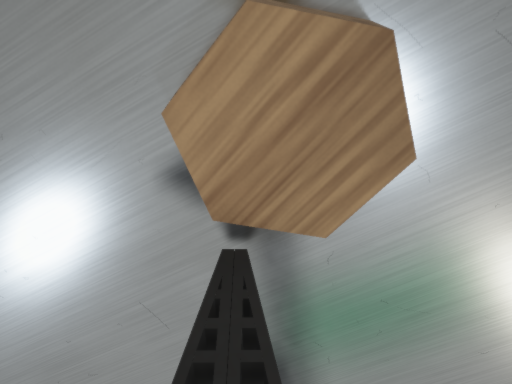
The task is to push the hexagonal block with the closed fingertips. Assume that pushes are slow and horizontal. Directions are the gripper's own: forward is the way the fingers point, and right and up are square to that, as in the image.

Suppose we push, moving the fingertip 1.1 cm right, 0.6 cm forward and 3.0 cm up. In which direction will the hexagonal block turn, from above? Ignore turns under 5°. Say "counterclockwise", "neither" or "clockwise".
neither

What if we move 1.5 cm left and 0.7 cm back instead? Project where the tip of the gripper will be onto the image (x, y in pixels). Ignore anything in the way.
(191, 276)

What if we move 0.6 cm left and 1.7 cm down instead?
(220, 289)
